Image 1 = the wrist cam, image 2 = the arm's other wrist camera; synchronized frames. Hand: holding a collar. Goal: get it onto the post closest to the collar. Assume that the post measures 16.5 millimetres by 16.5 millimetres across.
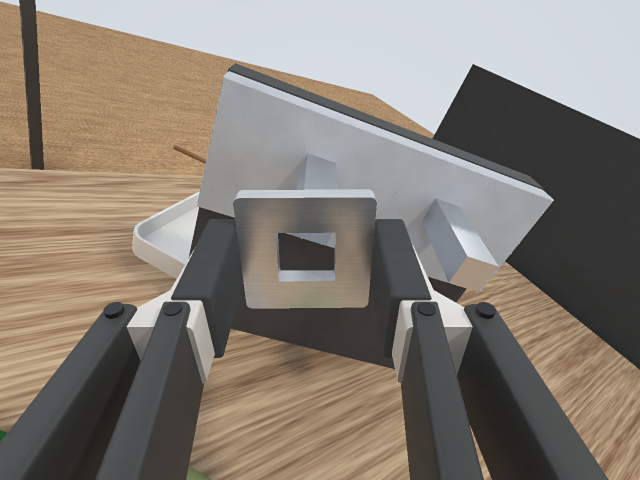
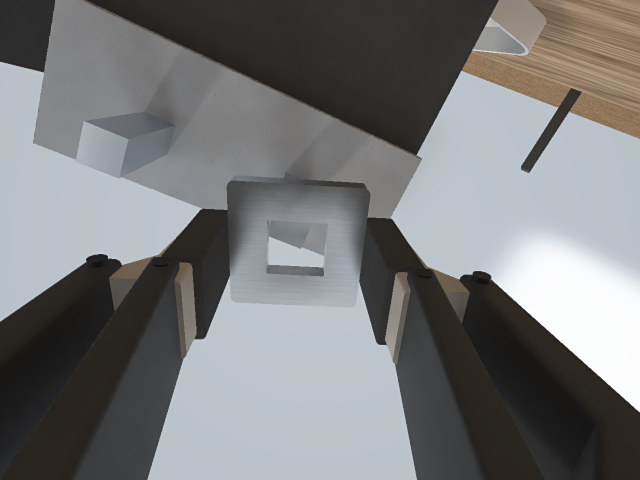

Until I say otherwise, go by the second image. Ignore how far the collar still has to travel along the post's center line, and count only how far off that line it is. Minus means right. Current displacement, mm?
-3 mm
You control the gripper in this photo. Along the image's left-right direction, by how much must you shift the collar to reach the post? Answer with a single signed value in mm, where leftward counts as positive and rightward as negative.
+3 mm
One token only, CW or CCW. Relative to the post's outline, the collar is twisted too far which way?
CCW
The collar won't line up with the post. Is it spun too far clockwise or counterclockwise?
It's spun 20° too far counterclockwise.
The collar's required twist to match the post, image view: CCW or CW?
CW
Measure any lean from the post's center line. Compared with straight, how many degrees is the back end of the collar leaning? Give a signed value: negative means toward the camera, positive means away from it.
+2°
